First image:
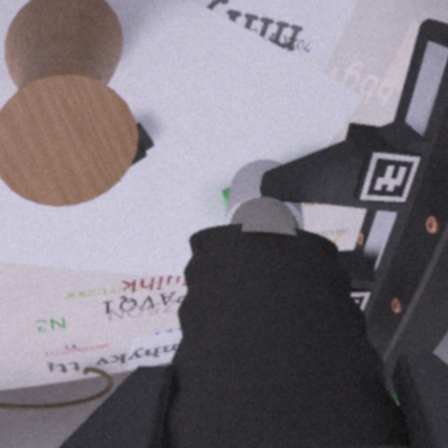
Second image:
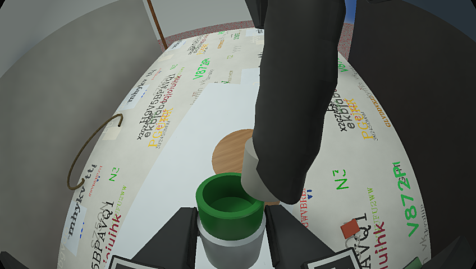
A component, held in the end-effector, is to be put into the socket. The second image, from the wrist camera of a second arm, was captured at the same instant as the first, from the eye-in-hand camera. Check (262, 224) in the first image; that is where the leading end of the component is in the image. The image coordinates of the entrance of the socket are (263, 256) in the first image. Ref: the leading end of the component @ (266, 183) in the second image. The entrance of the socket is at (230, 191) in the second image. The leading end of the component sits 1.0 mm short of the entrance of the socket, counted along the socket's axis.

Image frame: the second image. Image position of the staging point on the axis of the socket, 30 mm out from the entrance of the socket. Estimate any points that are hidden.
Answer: (228, 95)

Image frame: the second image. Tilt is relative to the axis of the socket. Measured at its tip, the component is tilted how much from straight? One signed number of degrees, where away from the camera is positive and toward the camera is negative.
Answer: +3°

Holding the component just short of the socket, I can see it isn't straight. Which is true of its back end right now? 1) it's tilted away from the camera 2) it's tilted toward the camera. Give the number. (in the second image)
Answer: 2

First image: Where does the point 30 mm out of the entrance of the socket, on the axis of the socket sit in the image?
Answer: (262, 337)

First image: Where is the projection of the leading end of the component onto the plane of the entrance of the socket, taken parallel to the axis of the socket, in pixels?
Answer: (262, 222)

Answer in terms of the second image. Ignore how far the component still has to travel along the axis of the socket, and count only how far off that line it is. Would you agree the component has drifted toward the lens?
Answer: No

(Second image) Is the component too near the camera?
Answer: No

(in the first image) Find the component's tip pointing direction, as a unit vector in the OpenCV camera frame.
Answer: [-0.16, -0.45, 0.88]

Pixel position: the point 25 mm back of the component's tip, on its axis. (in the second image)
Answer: (281, 111)

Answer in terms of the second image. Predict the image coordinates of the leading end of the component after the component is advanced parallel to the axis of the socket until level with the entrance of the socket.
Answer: (266, 186)

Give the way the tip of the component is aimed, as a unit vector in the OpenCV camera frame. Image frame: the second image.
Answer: [-0.08, 0.90, 0.43]

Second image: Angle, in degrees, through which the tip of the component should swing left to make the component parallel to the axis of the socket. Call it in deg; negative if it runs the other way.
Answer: -5

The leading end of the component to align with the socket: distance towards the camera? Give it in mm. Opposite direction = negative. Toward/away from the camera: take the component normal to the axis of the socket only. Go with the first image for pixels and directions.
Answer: -12.1

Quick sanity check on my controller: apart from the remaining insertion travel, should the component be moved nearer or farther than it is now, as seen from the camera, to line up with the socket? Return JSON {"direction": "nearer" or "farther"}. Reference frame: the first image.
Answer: {"direction": "farther"}

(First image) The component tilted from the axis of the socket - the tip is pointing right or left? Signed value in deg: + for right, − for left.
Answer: -4
